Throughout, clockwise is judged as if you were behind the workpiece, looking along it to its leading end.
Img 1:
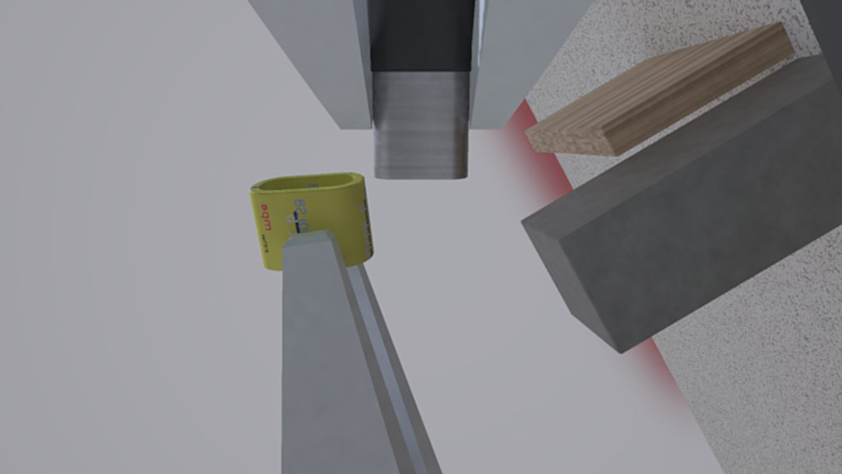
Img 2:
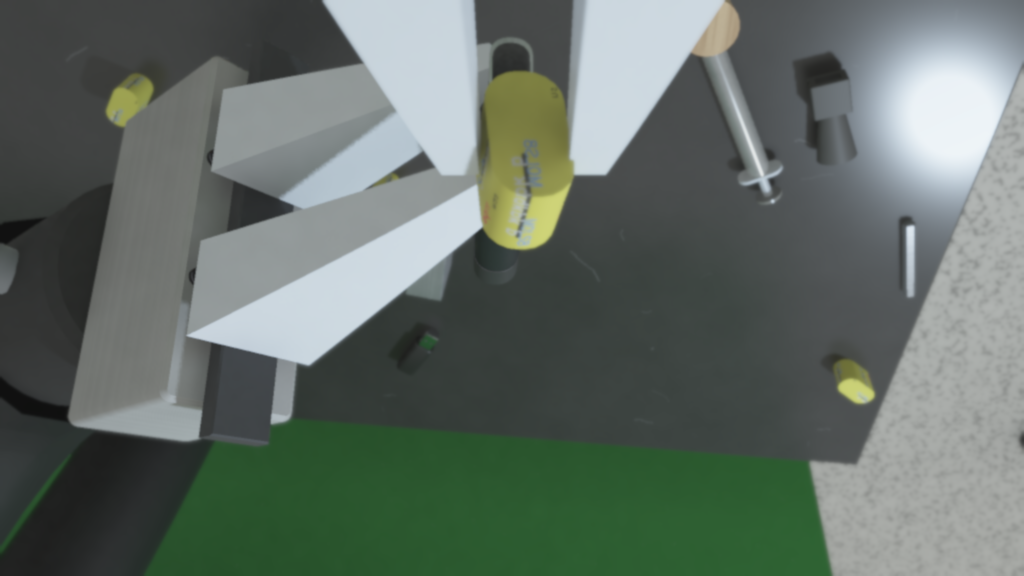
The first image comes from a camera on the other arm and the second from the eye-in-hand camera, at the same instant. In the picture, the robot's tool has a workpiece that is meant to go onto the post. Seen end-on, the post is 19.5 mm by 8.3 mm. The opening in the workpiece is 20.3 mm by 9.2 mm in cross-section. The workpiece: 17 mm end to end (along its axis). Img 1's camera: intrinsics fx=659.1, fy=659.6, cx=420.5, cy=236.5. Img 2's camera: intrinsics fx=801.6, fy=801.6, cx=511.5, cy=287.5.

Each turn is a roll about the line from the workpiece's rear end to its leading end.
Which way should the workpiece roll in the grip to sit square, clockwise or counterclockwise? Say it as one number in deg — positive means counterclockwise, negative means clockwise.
-6.5
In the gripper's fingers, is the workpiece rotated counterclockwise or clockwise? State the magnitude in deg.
counterclockwise, 6.5 deg
